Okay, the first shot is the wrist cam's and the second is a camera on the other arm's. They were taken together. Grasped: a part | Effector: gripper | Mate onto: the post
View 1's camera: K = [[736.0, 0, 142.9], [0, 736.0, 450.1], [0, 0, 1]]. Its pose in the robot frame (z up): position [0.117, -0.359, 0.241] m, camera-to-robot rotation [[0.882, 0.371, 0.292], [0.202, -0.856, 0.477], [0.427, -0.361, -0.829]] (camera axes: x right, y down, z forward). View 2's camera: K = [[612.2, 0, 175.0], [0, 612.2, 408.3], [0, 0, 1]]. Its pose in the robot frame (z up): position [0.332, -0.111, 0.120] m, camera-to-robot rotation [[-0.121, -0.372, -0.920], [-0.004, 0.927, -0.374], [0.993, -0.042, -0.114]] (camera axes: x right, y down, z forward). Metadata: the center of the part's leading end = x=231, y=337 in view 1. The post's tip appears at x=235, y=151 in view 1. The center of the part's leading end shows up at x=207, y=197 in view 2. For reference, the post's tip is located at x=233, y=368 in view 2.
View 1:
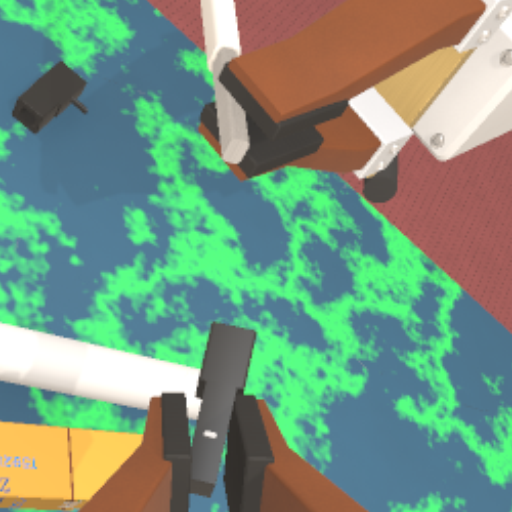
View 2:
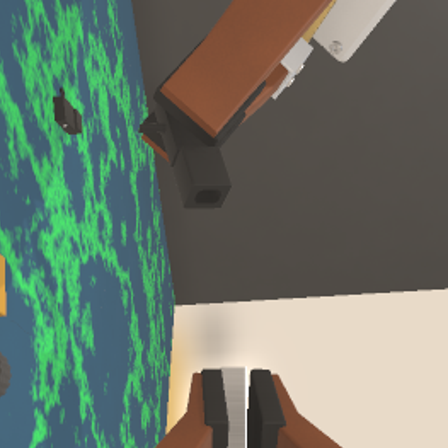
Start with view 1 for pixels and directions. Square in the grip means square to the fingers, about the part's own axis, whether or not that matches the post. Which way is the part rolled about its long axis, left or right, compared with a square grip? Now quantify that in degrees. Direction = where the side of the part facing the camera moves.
1° left

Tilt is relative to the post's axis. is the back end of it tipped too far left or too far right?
left

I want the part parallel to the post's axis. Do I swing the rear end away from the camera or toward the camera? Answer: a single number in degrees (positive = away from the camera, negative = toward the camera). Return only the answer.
-7

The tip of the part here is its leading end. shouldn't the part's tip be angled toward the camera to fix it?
no

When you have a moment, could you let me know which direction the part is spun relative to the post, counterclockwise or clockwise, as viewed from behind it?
Counterclockwise

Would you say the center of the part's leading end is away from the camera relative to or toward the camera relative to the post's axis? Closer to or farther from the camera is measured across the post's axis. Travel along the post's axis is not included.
Away

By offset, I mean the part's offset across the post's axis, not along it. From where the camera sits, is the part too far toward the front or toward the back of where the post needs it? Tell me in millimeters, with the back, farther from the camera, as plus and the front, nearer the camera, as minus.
+5 mm

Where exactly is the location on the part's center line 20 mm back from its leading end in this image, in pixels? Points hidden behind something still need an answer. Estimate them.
x=214, y=412

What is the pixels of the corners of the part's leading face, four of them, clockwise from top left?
x=212, y=320, x=257, y=330, x=250, y=352, x=207, y=343

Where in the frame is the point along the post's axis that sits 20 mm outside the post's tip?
x=242, y=208

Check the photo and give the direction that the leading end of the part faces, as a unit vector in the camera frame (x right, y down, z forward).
[0.23, -0.94, 0.25]

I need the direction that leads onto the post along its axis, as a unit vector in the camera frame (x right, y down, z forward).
[-0.04, -0.91, 0.42]

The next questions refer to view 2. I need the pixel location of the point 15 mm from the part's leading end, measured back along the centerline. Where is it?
x=196, y=159

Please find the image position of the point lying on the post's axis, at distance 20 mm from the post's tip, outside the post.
x=233, y=303

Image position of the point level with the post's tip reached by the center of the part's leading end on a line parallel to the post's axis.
x=206, y=370

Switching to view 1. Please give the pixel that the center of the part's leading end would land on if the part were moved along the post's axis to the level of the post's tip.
x=213, y=169
